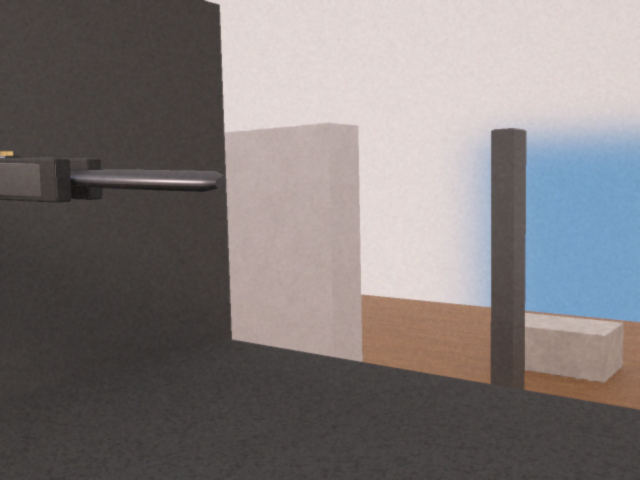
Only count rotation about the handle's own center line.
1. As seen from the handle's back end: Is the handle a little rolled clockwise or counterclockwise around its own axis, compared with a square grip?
clockwise
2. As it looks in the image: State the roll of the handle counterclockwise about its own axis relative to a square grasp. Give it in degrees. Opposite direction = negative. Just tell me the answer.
15.2
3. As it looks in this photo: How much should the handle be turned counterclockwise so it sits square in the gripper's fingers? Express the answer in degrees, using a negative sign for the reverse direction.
-15.2
